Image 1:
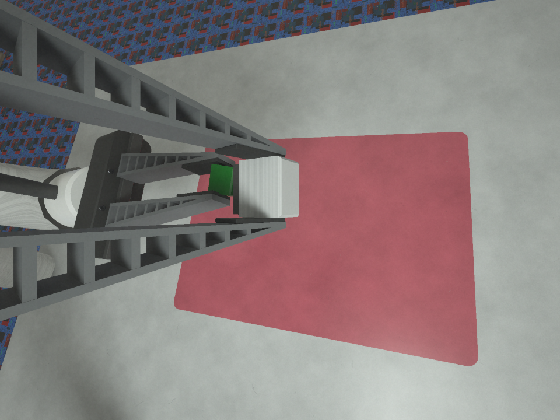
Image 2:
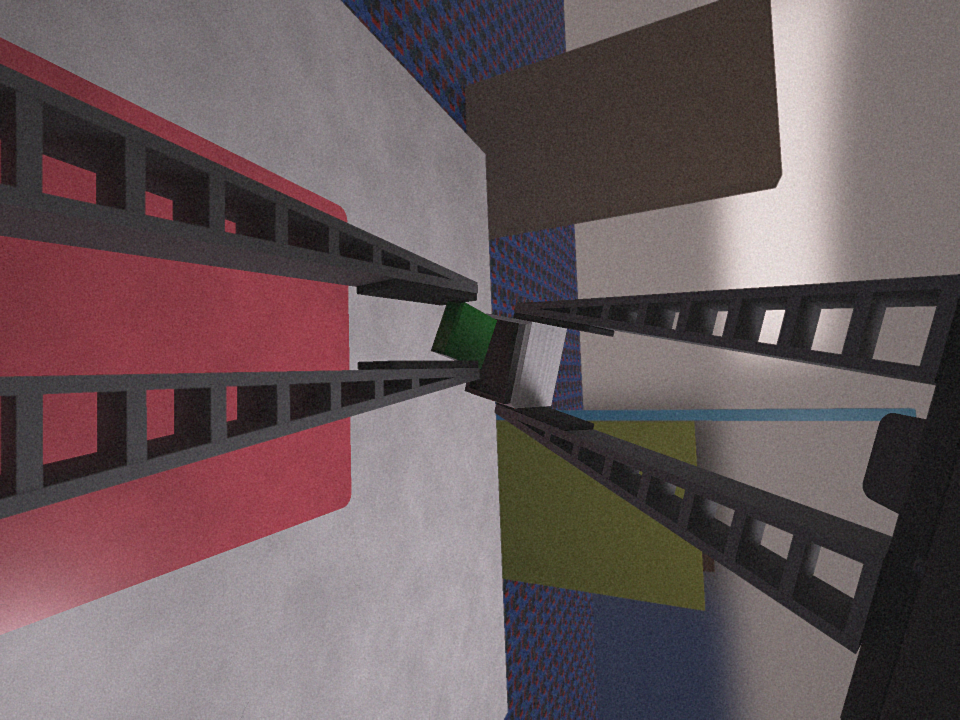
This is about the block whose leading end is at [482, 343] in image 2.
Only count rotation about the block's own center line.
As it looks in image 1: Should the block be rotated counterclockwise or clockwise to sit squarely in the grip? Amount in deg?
14° clockwise

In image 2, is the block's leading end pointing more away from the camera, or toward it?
Away
